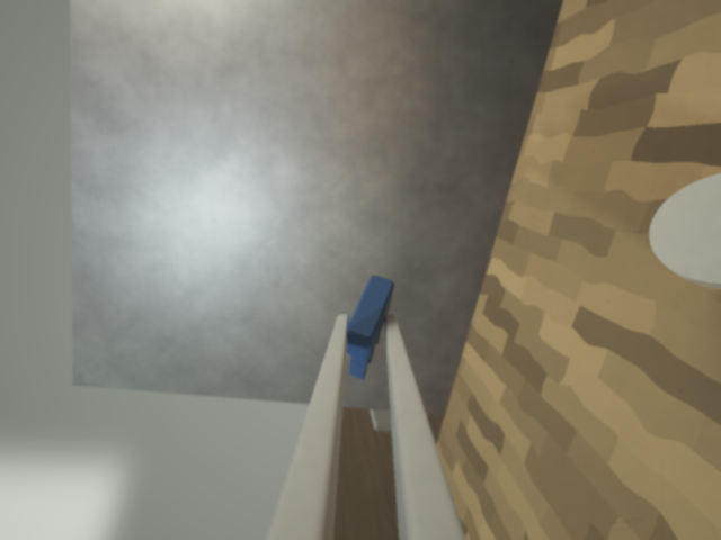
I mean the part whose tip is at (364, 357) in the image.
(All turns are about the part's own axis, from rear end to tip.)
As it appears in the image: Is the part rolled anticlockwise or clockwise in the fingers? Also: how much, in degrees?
20 deg clockwise

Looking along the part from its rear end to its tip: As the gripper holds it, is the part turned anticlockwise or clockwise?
Clockwise

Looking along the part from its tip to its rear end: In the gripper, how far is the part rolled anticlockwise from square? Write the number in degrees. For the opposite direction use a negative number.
+20

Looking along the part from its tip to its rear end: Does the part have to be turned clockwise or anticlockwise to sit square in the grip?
Clockwise
